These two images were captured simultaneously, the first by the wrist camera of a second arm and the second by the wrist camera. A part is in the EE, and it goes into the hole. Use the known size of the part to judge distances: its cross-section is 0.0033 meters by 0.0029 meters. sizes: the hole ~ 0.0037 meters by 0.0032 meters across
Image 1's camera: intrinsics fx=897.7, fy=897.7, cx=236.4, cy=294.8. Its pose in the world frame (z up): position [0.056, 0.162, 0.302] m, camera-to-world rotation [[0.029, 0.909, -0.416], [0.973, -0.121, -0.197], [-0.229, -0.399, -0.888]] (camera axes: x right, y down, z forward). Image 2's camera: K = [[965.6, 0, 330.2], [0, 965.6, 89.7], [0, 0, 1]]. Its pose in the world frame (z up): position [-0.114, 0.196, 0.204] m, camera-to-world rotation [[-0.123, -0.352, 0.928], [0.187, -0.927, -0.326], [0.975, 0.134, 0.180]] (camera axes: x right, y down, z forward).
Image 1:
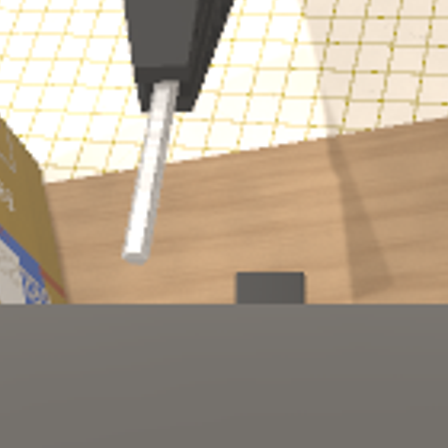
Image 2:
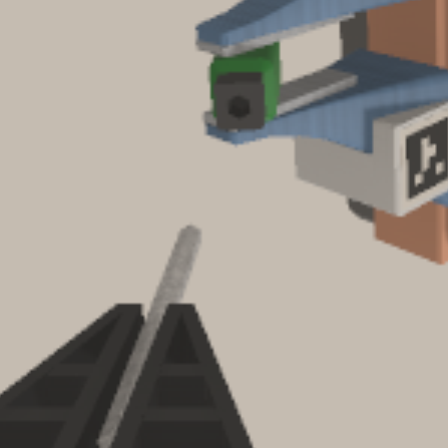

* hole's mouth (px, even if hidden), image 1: [269, 289]
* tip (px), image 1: [134, 258]
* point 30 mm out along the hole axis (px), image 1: [264, 84]
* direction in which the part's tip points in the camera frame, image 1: [-0.09, 0.85, -0.52]
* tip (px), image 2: [191, 234]
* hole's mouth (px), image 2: [238, 107]
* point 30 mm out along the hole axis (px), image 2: [215, 198]
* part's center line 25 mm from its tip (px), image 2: [160, 319]
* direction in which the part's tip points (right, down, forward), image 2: [0.00, -0.24, 0.97]
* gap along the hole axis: 8.7 mm
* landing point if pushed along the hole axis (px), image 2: [199, 207]
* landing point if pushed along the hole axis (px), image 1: [130, 322]
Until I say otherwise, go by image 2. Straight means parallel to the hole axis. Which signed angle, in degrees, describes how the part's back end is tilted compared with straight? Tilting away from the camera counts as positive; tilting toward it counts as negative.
-5°
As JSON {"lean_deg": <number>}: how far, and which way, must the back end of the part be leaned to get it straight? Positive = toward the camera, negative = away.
{"lean_deg": -5}
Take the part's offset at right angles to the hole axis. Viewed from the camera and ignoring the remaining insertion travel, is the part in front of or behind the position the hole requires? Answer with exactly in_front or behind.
behind
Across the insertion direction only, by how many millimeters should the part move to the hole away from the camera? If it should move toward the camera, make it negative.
-17.0 mm
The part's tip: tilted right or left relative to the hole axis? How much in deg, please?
right, 1°
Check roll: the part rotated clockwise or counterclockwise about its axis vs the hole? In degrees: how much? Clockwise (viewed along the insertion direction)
Can't tell exactly from this view: somewhere between 6° clockwise and 24° counterclockwise. A closer look or another angle would help.
